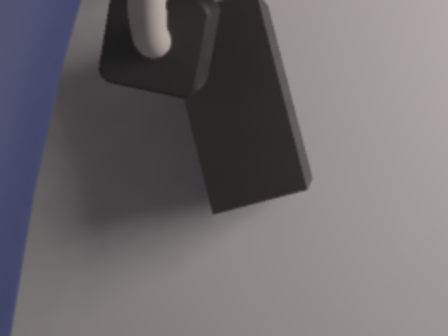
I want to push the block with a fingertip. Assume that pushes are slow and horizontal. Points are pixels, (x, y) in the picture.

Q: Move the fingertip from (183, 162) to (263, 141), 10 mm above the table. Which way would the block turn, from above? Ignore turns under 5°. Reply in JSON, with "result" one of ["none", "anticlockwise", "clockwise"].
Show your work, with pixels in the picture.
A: In the picture, it goes mostly right.
The center of mass is at (242, 102). Projected to the push's height, it's at (247, 102).
The push's line passes below the center of mass.
Pushing right, below the center of mass, turns it counterclockwise.
Answer: {"result": "anticlockwise"}
